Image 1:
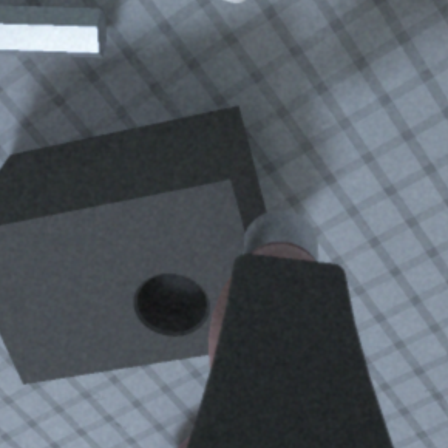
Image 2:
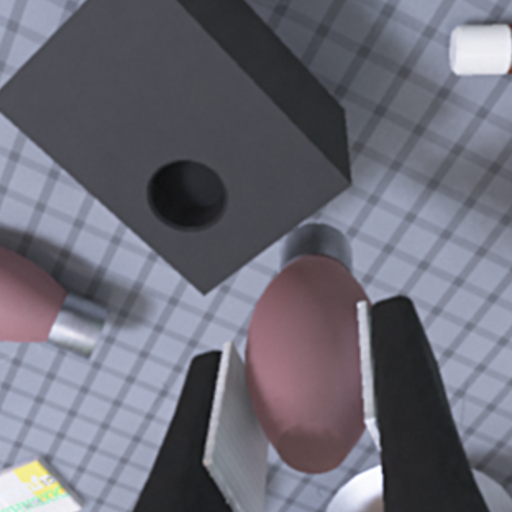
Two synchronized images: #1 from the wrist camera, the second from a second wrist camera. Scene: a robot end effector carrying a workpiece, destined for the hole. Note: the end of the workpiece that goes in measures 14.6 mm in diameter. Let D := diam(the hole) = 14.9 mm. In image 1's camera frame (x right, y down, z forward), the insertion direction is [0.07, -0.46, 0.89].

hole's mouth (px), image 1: (171, 305)
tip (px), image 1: (280, 240)
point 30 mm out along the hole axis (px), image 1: (151, 405)
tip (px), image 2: (316, 252)
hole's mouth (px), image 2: (187, 196)
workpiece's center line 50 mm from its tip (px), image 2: (312, 434)
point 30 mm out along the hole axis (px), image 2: (161, 283)
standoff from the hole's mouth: 0.8 mm
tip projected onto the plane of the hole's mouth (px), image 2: (316, 250)
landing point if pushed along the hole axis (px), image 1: (280, 238)

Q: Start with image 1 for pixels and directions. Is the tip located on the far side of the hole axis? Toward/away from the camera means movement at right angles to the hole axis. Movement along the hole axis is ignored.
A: no

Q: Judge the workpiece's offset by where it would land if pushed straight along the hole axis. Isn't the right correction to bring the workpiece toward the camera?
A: No
